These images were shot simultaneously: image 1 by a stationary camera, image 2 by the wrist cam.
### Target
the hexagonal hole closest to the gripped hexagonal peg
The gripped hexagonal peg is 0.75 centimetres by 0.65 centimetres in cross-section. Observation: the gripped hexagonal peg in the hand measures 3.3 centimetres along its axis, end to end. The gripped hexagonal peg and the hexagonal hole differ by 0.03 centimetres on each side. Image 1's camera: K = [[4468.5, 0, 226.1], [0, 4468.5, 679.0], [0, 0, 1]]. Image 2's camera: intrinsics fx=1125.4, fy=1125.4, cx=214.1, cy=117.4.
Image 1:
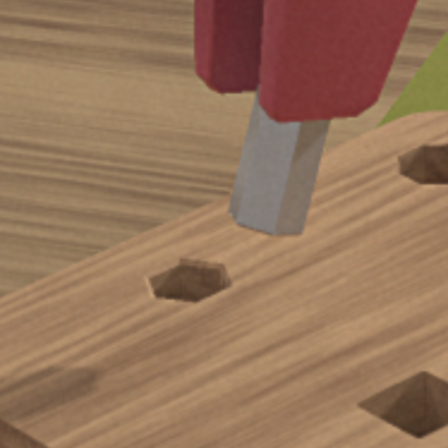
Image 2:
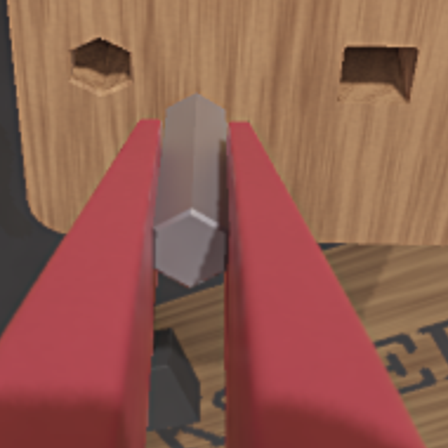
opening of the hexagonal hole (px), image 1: (187, 280)
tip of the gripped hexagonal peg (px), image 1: (264, 226)
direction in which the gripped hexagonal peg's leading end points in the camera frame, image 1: [-0.23, 0.91, 0.33]
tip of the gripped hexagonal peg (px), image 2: (195, 123)
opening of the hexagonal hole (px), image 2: (100, 67)
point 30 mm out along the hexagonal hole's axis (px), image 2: (74, 252)
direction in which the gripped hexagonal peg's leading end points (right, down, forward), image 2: [0.00, -0.32, 0.95]
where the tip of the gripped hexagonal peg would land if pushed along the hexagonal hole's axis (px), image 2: (197, 68)
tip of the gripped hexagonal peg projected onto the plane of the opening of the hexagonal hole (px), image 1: (269, 321)
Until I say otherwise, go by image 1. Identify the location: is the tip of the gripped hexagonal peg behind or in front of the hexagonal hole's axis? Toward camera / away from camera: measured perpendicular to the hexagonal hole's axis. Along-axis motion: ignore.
in front
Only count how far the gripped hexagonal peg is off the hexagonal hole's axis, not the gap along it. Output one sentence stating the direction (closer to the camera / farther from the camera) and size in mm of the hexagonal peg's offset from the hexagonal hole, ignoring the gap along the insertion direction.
The hexagonal peg is 8.8 mm closer to the camera.
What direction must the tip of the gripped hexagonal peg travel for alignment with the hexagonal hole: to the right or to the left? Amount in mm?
7.5 mm left
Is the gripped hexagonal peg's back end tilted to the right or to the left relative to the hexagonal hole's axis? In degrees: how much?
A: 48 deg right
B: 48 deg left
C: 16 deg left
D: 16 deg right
D
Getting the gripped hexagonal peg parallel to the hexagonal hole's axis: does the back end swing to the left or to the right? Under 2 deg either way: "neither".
left
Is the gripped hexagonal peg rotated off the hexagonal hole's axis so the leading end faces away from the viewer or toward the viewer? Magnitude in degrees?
14 deg toward
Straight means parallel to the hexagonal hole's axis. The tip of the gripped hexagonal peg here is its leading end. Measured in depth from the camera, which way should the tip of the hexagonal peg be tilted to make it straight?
Away from the camera
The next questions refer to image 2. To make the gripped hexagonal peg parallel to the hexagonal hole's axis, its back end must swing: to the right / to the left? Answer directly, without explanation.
right
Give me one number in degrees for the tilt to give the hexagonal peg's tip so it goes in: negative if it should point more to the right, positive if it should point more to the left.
+2°
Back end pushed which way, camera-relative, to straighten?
Away from the camera.
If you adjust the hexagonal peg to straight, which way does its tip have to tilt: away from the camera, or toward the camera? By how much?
Toward the camera, 21 degrees
